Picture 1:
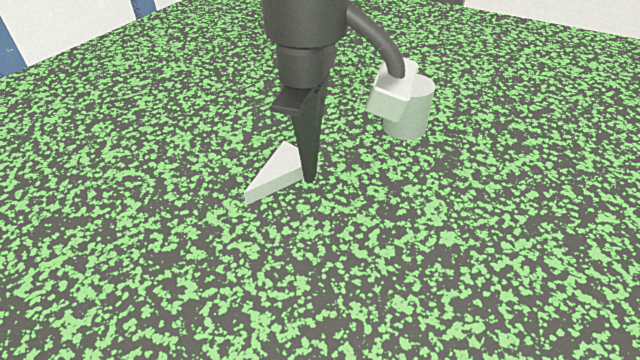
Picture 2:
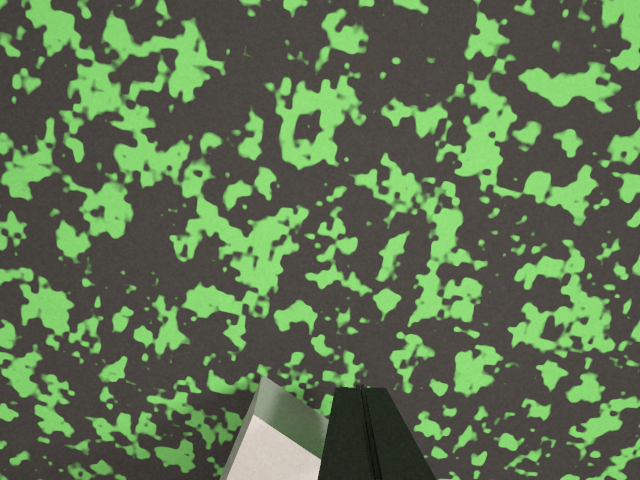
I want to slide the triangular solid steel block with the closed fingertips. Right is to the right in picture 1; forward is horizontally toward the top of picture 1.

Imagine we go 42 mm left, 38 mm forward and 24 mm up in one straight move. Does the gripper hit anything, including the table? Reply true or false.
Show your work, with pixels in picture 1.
Path of the gripper's tip: [310, 179] to [269, 138]
Height above the table: 9 mm to 33 mm
After 9 mm, a finger hits the triangular solid steel block at [302, 165].
Answer: true
